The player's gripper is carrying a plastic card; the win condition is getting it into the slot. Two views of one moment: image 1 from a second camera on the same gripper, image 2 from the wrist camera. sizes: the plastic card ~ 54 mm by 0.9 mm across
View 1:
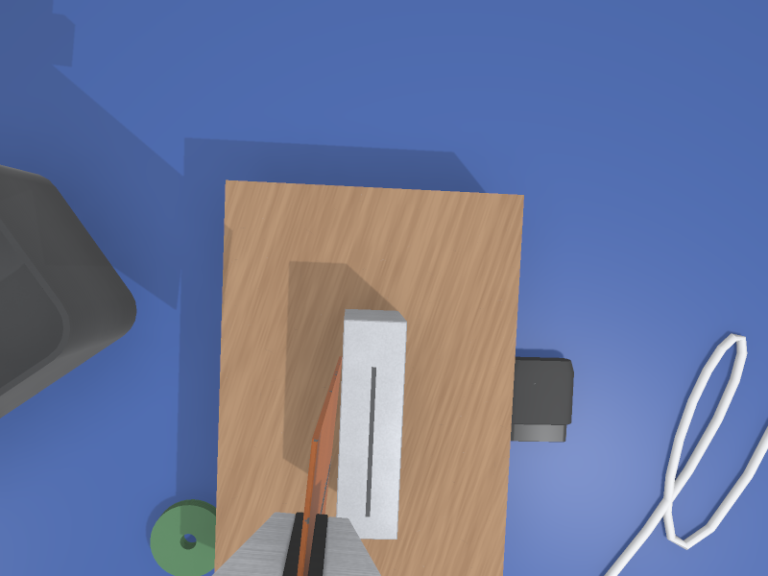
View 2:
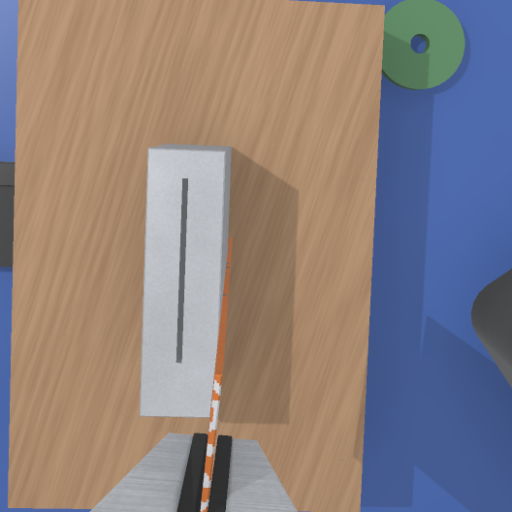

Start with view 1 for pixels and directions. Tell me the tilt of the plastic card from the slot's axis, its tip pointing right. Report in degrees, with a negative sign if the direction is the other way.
+1
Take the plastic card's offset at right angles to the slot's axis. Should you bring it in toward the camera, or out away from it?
Out away from it
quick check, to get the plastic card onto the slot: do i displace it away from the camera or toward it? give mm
away from the camera, 10.8 mm
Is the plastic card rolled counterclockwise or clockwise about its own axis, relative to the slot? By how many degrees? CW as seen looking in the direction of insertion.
clockwise, 4°
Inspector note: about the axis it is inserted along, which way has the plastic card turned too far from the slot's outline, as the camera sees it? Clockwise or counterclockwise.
clockwise
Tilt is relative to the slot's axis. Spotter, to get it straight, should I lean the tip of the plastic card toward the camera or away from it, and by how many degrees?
Toward the camera, 2°
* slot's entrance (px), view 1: [370, 442]
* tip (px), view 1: [330, 447]
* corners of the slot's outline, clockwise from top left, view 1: [371, 368], [376, 368], [370, 515], [365, 515]
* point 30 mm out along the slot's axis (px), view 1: [374, 473]
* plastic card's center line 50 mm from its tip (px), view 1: [316, 518]
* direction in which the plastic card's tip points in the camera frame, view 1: [-0.03, -0.03, 1.00]
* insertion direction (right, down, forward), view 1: [-0.05, -0.06, 1.00]
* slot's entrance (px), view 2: [182, 271]
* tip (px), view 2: [219, 346]
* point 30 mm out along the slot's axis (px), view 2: [168, 296]
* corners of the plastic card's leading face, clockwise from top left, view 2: [228, 242], [232, 243], [210, 447], [206, 446]
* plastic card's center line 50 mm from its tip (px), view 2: [209, 445]
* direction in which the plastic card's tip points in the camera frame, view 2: [-0.08, -0.09, 0.99]
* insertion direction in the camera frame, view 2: [-0.05, -0.06, 1.00]
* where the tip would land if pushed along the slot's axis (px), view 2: [226, 306]
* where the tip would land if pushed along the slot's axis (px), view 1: [334, 413]
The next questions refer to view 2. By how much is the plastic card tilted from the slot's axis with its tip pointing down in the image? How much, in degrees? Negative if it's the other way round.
-2
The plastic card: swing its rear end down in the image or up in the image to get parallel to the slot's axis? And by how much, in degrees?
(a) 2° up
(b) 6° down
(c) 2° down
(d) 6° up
a
